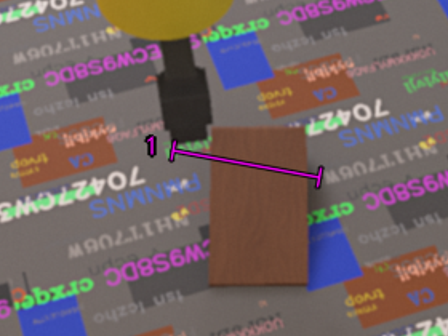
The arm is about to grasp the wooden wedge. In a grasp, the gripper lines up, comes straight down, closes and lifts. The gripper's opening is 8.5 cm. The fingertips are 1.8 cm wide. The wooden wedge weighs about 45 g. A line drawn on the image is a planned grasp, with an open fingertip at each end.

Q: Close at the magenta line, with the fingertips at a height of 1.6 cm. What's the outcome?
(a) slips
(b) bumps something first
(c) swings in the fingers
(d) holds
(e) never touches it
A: d
